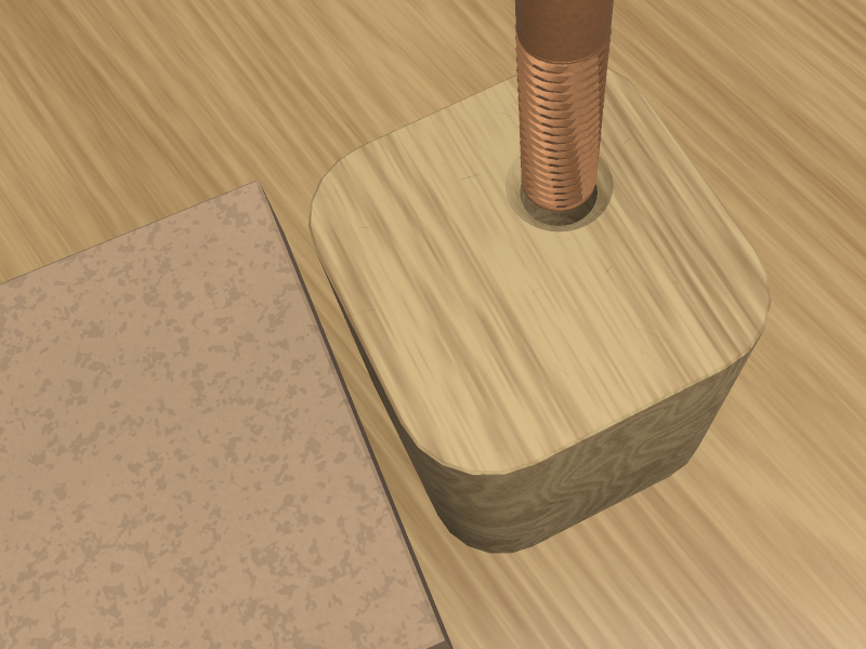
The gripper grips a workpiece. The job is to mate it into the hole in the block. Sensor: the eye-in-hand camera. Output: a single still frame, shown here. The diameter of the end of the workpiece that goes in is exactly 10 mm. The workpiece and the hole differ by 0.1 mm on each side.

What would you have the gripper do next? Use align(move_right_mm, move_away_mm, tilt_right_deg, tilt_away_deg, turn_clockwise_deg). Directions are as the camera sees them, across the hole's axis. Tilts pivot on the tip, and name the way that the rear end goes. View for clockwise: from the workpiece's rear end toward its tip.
align(0.1, 0.0, 1, 0, 0)
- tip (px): [558, 180]
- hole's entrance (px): [558, 184]
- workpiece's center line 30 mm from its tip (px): [563, 26]
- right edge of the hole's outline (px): [598, 185]
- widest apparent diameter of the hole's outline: 78 px
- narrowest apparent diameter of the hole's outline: 67 px
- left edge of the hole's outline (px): [519, 183]
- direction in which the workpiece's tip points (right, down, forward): [0.10, 0.39, 0.91]
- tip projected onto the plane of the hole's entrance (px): [558, 184]
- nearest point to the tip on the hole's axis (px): [559, 180]
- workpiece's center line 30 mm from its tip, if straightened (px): [566, 26]
